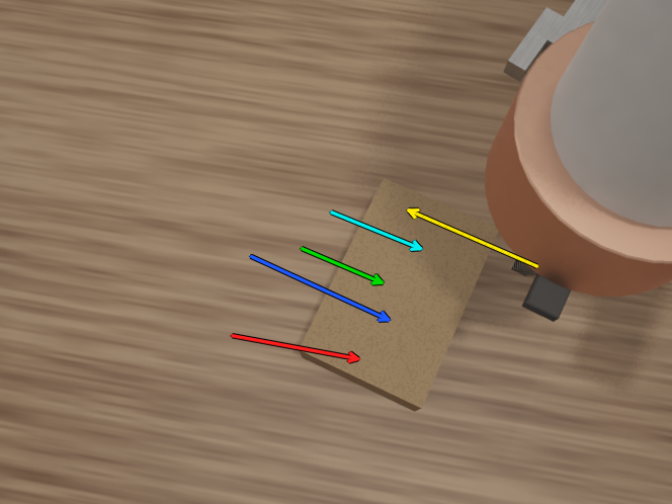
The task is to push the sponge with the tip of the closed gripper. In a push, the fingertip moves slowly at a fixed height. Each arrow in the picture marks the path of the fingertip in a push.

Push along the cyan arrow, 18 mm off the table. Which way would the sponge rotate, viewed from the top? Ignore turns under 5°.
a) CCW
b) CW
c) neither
b

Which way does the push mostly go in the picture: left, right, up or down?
right

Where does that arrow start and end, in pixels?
From (331, 212) to (420, 248)
